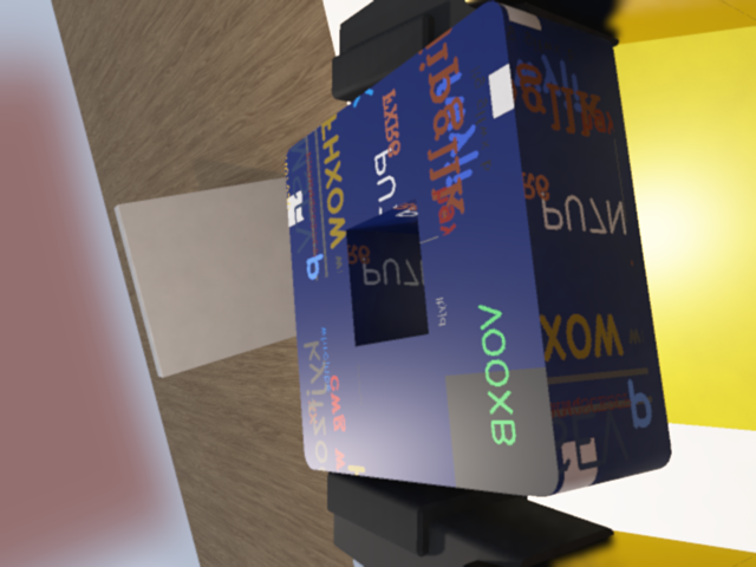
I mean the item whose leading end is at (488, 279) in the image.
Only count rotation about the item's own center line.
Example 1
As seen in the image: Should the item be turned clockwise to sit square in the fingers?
Yes

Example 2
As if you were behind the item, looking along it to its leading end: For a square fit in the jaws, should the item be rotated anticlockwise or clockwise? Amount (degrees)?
Clockwise, 9.9°

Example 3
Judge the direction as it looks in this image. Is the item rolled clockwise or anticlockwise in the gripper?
Anticlockwise
